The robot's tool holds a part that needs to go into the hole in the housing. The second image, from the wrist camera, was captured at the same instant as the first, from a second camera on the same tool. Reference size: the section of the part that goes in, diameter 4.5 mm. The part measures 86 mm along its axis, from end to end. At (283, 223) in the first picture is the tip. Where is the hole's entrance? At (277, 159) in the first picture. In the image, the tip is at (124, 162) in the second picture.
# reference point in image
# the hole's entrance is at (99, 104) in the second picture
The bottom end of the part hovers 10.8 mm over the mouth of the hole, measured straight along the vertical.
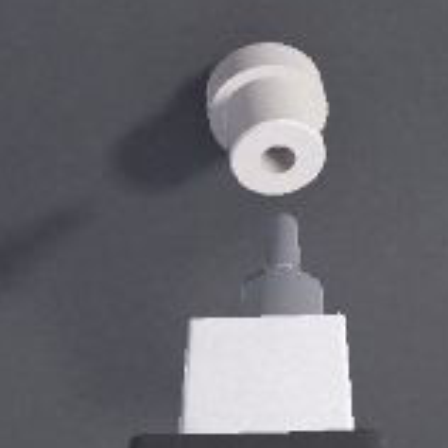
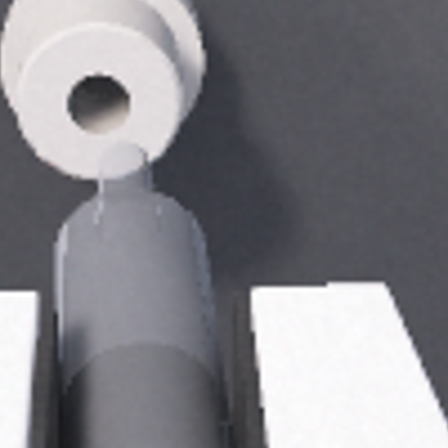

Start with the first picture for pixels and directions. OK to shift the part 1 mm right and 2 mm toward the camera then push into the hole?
No. Swing the part's back end 8.5° right, pivoting on its tip. Then make that move, and guide it straight in.
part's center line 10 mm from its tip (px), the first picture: (282, 279)
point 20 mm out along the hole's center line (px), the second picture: (94, 199)
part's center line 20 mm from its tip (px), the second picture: (135, 313)
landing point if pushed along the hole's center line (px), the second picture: (124, 113)
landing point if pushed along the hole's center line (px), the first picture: (272, 171)

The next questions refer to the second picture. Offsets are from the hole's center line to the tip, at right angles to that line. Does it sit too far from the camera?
Yes.

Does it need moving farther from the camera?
No.
